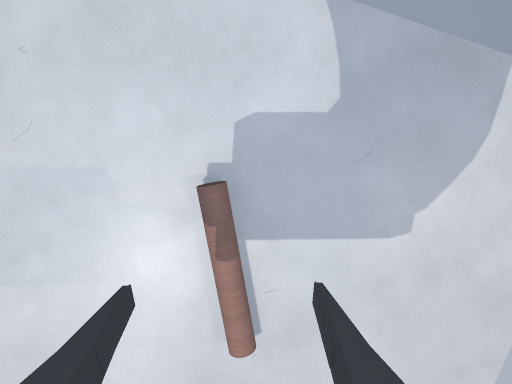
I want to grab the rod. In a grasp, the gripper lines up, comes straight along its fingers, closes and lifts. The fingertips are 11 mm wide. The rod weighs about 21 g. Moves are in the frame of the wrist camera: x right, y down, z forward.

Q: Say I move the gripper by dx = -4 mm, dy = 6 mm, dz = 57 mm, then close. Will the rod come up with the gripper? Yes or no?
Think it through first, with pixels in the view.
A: Open fingertips: (166, 272) and (288, 270)
Their height above the table: 10 mm
Way in: clear.
The fingers overlap it by 9 mm from their tips.
Width at the pads: 17 mm
Once gripped, the pads press on it about 15° from head-on.
Weight: about 21 g
Center of mass: (227, 269)
The pads can hold that.
Answer: Yes

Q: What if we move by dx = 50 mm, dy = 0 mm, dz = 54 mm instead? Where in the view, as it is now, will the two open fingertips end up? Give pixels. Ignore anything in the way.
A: (258, 262) and (381, 261)

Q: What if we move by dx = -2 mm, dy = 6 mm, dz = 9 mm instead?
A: (138, 302) and (305, 299)

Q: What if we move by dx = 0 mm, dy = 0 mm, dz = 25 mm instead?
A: (154, 277) and (303, 274)

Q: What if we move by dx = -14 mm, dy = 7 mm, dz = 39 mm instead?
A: (137, 282) and (272, 280)

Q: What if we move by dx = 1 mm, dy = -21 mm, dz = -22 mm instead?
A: (110, 251) and (330, 248)

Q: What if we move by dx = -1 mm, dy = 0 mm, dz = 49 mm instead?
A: (168, 264) and (295, 263)

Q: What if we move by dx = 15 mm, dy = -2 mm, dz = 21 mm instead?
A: (183, 275) and (336, 272)
